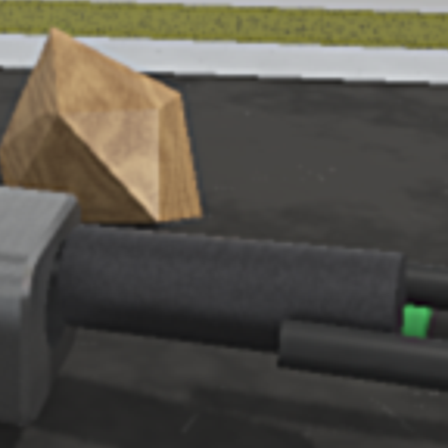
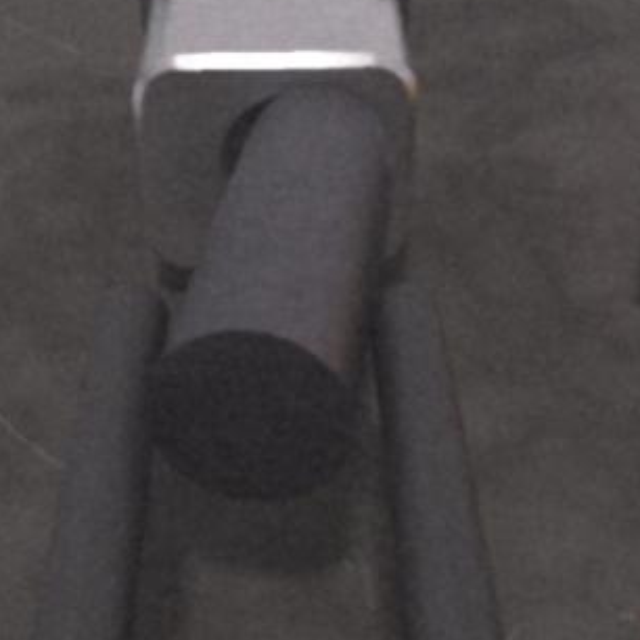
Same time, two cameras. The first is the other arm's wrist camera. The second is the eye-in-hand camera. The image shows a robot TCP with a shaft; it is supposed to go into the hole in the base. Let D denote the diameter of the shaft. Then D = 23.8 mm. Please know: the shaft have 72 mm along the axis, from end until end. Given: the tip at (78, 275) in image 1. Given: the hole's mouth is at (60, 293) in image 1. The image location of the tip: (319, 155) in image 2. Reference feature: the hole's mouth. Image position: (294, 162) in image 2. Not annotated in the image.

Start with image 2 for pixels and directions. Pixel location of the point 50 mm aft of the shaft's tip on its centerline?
(276, 317)

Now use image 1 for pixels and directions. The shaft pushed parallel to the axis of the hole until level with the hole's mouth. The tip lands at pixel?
(64, 274)

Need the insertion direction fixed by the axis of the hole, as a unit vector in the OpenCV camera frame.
[-0.97, -0.10, 0.24]

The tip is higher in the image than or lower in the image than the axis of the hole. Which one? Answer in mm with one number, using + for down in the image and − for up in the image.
-4.5

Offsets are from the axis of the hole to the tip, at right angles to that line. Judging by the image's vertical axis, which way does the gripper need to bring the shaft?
Down

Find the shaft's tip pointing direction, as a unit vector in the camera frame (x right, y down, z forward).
[-0.91, -0.06, 0.40]

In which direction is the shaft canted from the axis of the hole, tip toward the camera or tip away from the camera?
Away

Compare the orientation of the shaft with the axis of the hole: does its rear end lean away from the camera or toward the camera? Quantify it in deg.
Toward, 9.8°

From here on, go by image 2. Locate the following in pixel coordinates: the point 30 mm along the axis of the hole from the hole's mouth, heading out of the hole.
(298, 265)

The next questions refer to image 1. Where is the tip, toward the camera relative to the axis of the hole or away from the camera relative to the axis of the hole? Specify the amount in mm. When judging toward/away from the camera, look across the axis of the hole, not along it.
Away, 2.1 mm

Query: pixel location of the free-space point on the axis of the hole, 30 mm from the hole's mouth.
(189, 310)

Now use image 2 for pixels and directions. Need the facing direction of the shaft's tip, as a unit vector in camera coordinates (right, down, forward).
[0.13, -0.47, 0.87]

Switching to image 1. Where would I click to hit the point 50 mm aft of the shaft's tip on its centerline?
(293, 299)

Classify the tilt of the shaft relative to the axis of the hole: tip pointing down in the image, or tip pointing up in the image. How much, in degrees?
Down, 0.9°

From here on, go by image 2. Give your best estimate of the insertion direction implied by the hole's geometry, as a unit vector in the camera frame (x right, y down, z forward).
[-0.02, -0.55, 0.83]

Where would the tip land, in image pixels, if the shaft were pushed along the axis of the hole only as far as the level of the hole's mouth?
(318, 146)

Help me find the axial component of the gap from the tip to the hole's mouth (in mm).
3.2 mm
